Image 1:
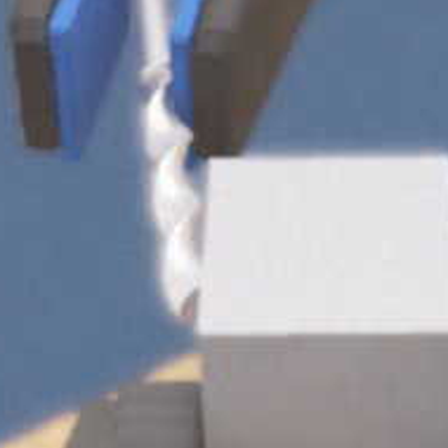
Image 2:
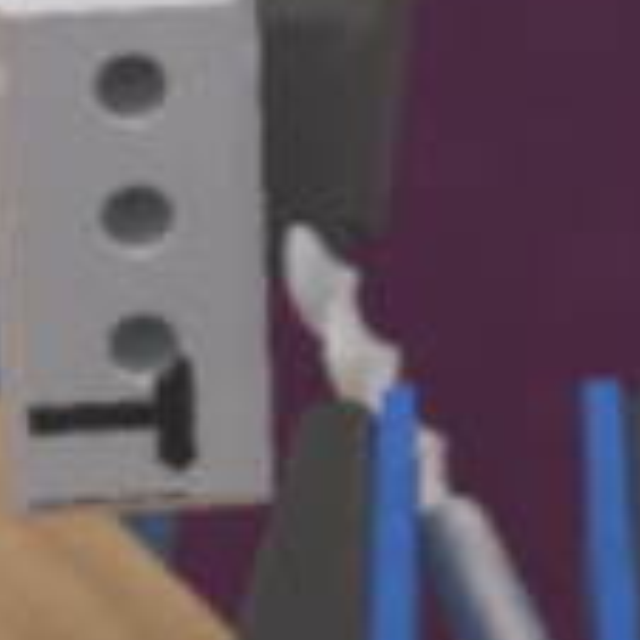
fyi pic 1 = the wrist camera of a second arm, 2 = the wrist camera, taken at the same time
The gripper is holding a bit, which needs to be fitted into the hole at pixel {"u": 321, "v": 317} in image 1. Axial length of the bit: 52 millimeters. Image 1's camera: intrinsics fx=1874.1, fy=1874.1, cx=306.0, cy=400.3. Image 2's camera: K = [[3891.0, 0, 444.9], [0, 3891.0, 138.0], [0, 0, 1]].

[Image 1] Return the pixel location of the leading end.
(193, 306)

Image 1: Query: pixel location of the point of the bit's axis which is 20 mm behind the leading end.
(169, 142)

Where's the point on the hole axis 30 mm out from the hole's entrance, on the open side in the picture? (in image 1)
(321, 72)

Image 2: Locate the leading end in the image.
(308, 252)

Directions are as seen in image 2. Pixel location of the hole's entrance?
(137, 220)

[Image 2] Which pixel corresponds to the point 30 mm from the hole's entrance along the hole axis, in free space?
(167, 513)

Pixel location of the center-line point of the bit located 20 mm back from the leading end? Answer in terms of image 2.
(402, 439)

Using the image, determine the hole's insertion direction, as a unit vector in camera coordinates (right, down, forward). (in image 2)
[-0.11, -0.42, 0.90]

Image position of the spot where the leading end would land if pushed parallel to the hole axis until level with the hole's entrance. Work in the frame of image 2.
(304, 229)

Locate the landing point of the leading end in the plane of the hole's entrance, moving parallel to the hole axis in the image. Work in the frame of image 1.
(191, 331)

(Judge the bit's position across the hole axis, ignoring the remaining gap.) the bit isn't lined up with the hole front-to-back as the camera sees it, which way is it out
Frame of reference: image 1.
back, away from the camera

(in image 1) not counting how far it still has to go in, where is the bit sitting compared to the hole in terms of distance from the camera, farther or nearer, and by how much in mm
farther, 1.6 mm

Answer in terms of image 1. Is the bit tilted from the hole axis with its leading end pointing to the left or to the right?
right

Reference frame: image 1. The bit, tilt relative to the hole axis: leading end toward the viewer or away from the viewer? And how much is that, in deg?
1° toward

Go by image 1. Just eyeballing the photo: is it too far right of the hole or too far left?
It's too far left.

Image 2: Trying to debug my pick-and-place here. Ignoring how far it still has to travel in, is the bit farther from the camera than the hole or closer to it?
Farther

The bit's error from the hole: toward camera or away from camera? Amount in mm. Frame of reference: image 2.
Away from camera, 1.9 mm.
